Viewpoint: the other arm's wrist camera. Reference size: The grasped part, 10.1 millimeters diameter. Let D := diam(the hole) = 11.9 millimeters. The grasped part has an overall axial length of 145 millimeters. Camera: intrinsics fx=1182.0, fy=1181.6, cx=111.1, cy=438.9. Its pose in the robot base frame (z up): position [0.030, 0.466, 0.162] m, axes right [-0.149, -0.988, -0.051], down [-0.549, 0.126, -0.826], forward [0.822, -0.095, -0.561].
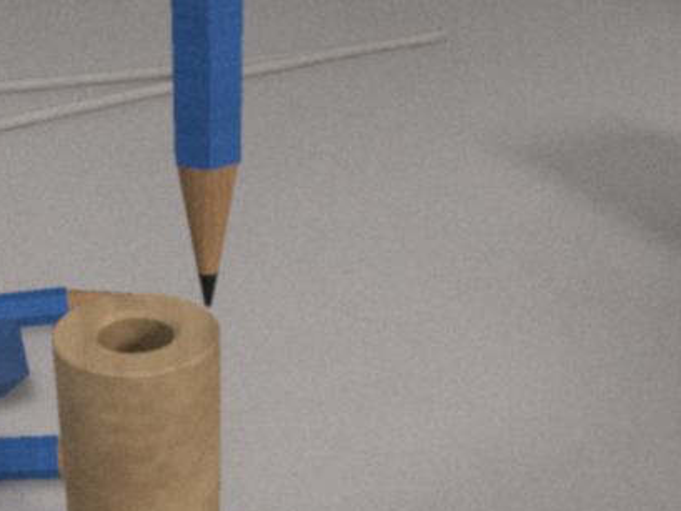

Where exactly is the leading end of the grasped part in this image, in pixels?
[208, 305]
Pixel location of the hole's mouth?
[135, 330]
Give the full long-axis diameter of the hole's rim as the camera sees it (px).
77 px
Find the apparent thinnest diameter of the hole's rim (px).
37 px
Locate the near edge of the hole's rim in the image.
[135, 350]
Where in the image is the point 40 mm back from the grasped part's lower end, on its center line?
[206, 27]
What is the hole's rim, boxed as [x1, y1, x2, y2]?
[97, 312, 174, 350]
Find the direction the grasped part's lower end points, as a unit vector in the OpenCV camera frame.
[0.05, 0.83, 0.56]
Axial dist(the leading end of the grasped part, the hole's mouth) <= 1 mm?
No
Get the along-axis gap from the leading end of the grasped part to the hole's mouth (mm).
6.3 mm
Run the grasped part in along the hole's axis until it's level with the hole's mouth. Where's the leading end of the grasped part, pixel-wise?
[208, 342]
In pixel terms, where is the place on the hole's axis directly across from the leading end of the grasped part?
[133, 293]
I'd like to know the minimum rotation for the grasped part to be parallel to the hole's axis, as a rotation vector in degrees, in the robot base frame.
[0, 0, 0]
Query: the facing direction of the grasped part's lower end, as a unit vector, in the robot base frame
[0.00, 0.00, -1.00]
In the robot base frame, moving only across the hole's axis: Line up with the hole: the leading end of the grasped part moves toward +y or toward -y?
+y
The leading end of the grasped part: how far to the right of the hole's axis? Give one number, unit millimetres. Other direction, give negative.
+11.0
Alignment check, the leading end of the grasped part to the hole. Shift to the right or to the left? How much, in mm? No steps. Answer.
Left, 11.0 mm
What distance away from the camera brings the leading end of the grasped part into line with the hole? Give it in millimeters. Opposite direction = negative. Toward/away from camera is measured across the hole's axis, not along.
+4.3
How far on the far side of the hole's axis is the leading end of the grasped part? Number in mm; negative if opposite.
-4.3
